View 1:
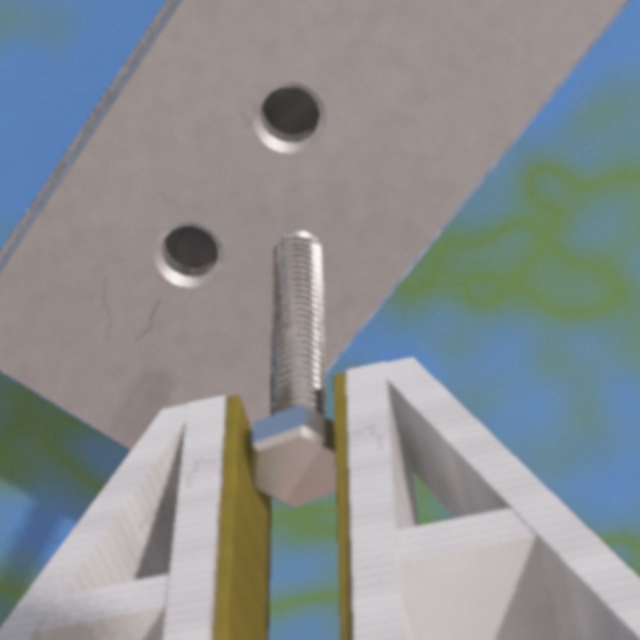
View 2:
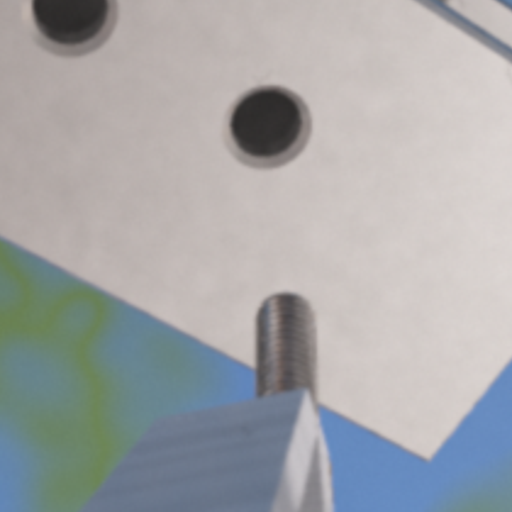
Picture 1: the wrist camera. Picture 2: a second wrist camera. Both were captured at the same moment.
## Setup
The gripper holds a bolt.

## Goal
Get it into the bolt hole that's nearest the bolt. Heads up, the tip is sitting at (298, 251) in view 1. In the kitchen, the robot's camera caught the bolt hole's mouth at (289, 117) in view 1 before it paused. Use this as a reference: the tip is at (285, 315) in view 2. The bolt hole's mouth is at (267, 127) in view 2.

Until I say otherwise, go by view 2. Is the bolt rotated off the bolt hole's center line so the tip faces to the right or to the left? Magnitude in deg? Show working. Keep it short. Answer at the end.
Tip at (285, 315)
10 mm back along its center line: (287, 438)
If it were straight, that would be at (320, 424)
The difference has a component of 36.0 px to the left
At about 22.44 px/mm, that's 36.0 / 22.44 = 1.6 mm
Its rear end leans asin(1.6 / 10) = 9° that way, so its tip points to the right
Final answer: 9° right

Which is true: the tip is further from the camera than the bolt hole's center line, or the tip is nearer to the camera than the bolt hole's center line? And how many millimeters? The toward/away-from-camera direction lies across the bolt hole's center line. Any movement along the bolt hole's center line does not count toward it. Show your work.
View 2: tip at (285, 315), bolt hole at (267, 127)
View 1: tip at (298, 251), bolt hole at (289, 117)
Let g be the gap along the axis, d the offset away from view 2's camera, and s the offset to the right in view 2
s ≈ -2.2 mm
In view 2 it looks 8.8 mm out along the axis: 0.43 g + 0.9 d + 0.02 s = 8.8
In view 1 it looks 7.5 mm out along the axis: 0.35 g - 0.46 d - 0.81 s = 7.5
Solving: g = 18.0 mm, d = 1.2 mm
Final answer: 1.2 mm further

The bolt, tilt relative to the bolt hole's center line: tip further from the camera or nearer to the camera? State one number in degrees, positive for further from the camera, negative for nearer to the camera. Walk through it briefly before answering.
Tip at (285, 315)
10 mm back along its center line: (287, 438)
If it were straight, that would be at (320, 424)
The difference has a component of 5.1 px further from the camera
At about 18.67 px/mm, that's 5.1 / 18.67 = 0.3 mm
Its rear end leans asin(0.3 / 10) = 2° that way, so its tip points nearer to the camera
Final answer: -2

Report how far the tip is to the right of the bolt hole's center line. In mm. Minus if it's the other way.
-2.2

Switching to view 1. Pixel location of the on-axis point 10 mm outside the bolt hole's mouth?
(276, 172)

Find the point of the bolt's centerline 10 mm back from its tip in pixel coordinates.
(297, 352)

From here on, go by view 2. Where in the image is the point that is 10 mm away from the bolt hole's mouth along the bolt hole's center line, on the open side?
(295, 206)

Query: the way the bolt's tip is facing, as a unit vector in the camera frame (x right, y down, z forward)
[-0.01, -0.61, 0.79]

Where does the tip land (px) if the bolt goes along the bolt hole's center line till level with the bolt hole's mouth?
(236, 161)

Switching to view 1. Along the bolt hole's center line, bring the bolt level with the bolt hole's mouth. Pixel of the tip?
(317, 142)

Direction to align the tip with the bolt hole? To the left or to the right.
Left

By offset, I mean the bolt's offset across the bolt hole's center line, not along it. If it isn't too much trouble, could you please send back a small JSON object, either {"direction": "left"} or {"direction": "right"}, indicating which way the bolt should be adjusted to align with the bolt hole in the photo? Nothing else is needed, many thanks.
{"direction": "left"}
